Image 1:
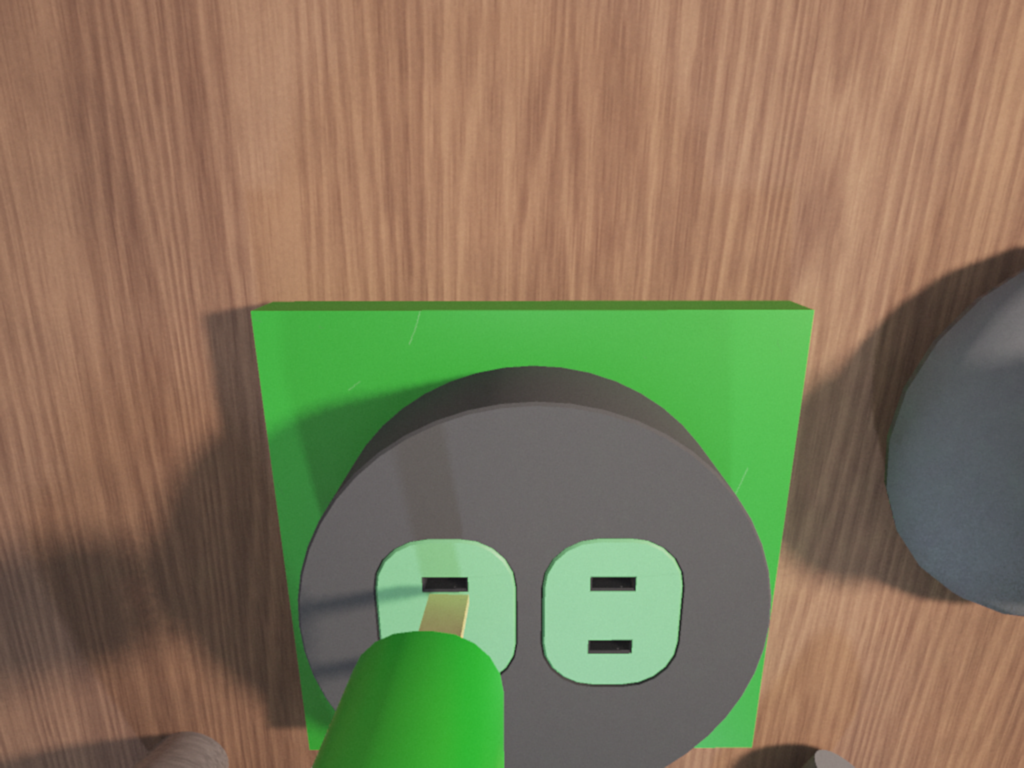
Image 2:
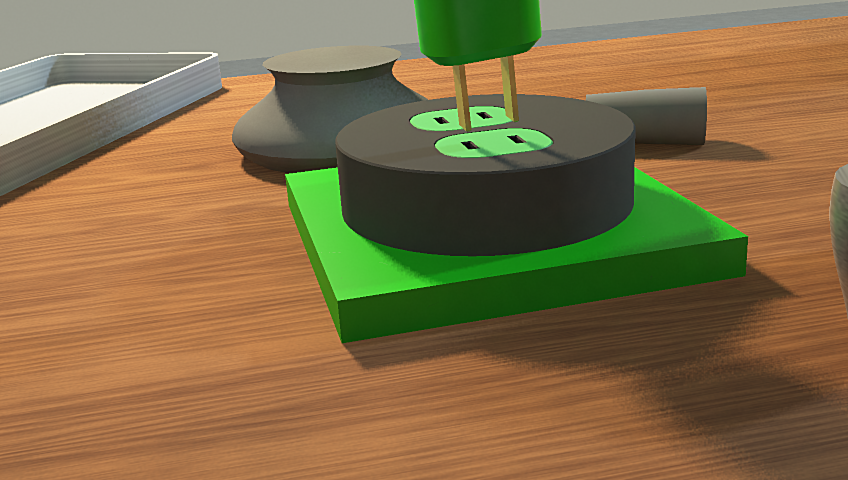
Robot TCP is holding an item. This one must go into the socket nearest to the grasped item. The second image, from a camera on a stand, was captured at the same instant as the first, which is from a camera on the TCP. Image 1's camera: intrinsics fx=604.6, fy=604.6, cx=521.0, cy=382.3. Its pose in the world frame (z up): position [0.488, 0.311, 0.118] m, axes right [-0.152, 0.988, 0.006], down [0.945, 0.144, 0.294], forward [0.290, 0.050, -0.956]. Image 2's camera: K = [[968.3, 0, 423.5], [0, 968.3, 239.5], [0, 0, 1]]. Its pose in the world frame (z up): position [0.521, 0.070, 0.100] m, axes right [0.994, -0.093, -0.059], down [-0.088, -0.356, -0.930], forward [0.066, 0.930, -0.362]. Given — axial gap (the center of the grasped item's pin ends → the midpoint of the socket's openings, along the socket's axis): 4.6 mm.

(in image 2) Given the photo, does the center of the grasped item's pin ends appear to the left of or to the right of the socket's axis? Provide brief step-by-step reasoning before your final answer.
Tip at [489, 124], socket at [493, 142]
Gap along the axis ≈ 4.6 mm
Pushed straight in, it lands at [489, 141]
Its miss has a component of 3.8 px to the left
Scale that way ≈ 3.88 px/mm
Offset = 3.8 / 3.88 = 1.0 mm
Answer: Left
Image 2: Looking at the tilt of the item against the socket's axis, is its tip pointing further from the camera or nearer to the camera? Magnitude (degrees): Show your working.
If it were straight, the item would be seen about 75° from end-on
It's seen about 73° from end-on
Its rear end leans 75 - 73 = 2° nearer to the camera, so its tip points further from the camera
Answer: Further, 2 deg
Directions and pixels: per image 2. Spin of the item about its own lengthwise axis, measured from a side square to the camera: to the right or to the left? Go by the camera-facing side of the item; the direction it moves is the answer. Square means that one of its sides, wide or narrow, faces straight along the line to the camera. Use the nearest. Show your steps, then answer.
Across its tip, its midline runs from [462, 129] to [515, 118]
Square to the camera, that would run from [461, 127] to [516, 121]
So it's rolled about 16° to the right
Answer: Right
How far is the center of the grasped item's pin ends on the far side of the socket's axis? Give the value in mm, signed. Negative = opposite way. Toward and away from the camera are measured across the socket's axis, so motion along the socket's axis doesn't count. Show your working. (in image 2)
Image 2: tip at [489, 124], socket at [493, 142]
Image 1: tip at [450, 632], socket at [446, 616]
Let g be the gap along the axis, d the offset away from image 2's camera, and s the offset to the right in image 2
s ≈ -1.0 mm
In image 2 it looks 4.7 mm out along the axis: 0.96 g + 0.27 d = 4.7
In image 1 it looks 1.1 mm across the axis (right is positive): 0.99 d - 0.12 s = 1.1
Solving: g = 4.6 mm, d = 1.0 mm
Answer: 1.0
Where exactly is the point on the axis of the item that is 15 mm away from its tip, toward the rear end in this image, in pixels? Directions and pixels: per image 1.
[435, 699]
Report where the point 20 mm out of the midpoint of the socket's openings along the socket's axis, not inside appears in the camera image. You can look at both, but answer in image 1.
[430, 712]
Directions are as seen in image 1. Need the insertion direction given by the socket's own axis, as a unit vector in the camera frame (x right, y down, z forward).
[-0.01, -0.29, 0.96]
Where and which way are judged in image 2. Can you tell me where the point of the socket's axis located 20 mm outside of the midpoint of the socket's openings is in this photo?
[490, 64]
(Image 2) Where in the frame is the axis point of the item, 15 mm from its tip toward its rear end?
[483, 66]
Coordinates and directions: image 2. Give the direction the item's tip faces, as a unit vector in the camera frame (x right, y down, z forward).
[0.12, 0.91, 0.40]
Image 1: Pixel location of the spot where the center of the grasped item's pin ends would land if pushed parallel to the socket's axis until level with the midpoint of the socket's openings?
[453, 613]
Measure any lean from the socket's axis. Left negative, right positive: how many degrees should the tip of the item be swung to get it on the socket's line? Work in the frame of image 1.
-2°
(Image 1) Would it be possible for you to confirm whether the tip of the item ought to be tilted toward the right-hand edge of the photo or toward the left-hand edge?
It ought to be tilted toward the left-hand edge.
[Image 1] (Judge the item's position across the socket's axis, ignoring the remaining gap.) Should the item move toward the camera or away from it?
away
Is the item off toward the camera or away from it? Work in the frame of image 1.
toward
